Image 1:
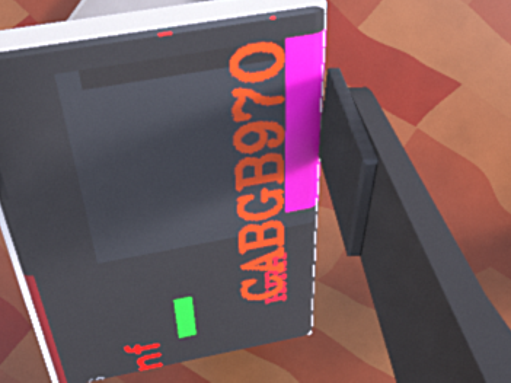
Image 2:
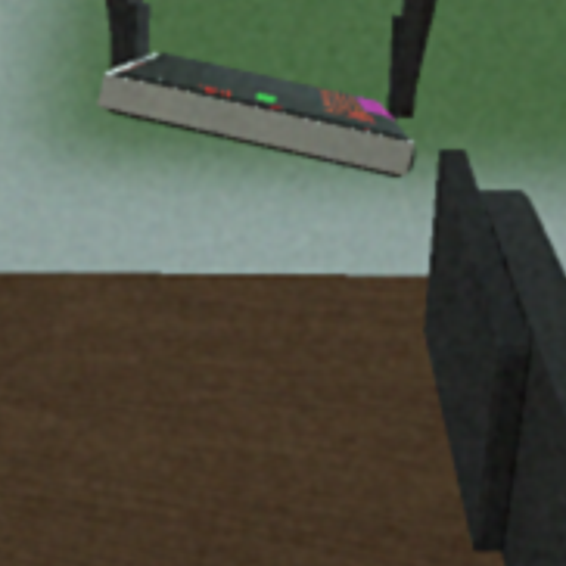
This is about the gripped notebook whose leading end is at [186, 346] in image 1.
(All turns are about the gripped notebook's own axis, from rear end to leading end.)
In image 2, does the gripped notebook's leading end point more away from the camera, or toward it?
toward
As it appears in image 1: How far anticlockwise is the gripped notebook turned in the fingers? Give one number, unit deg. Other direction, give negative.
9.8
